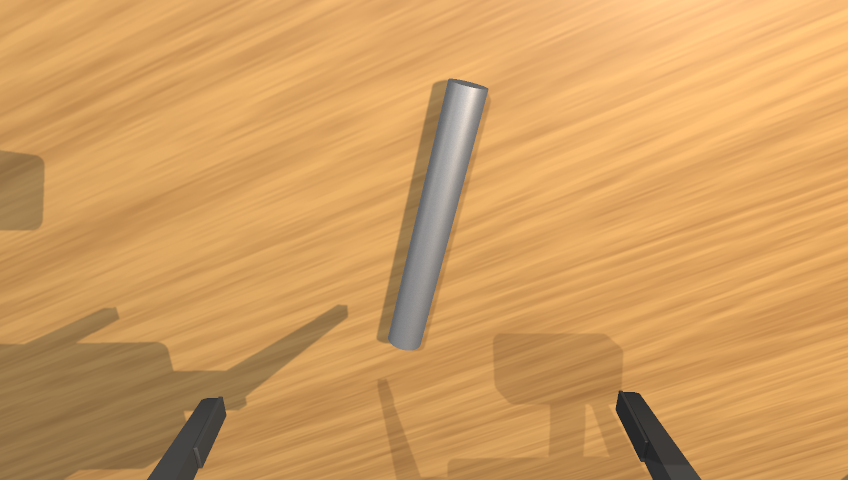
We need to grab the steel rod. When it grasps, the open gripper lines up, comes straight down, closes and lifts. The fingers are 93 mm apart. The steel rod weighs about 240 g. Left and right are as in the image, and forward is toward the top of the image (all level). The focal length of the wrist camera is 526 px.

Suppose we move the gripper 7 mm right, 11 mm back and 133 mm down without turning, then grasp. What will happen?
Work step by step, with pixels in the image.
Open fingertips: (337, 228) and (532, 226)
Their height above the table: 5 mm
Way in: clear.
The fingers overlap it by 12 mm from their tips.
Width at the pads: 18 mm
Once gripped, the pads press on it about 10° from head-on.
Weight: about 240 g
Center of mass: (433, 225), 3 mm horizontally from the middle of where it's gripped
The pads can hold that.
Answer: It's held firmly, and lifts cleanly.
